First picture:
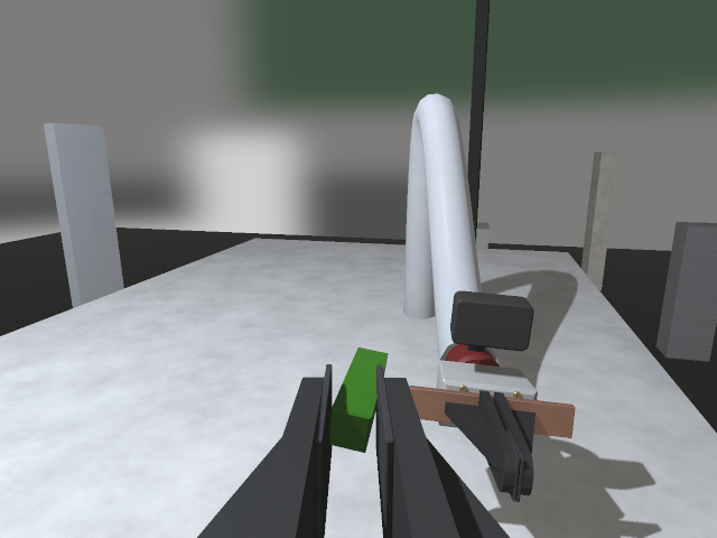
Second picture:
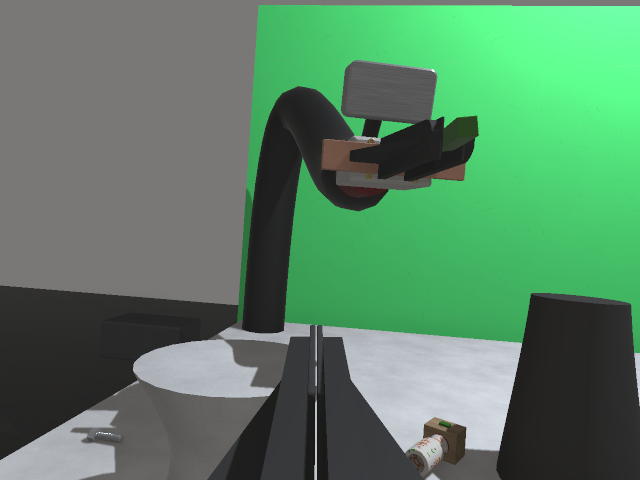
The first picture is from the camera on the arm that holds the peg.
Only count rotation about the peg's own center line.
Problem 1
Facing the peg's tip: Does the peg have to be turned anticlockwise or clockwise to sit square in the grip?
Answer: Clockwise
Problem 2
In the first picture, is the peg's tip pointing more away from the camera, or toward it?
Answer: Away
